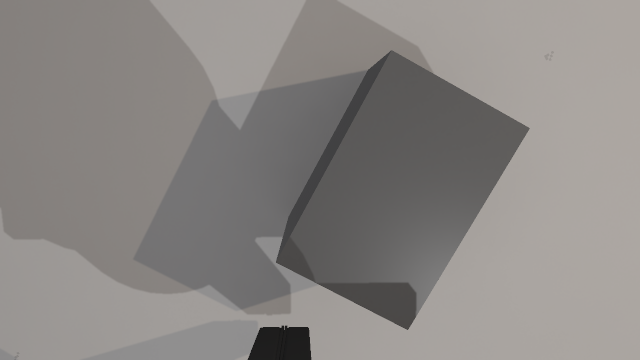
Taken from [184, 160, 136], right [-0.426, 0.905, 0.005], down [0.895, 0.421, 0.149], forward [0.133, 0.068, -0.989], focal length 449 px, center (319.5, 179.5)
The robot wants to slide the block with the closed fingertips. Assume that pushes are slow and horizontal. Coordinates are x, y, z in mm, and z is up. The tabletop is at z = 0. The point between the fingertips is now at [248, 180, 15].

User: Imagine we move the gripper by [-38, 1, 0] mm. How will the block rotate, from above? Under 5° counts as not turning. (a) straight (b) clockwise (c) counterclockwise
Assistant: a
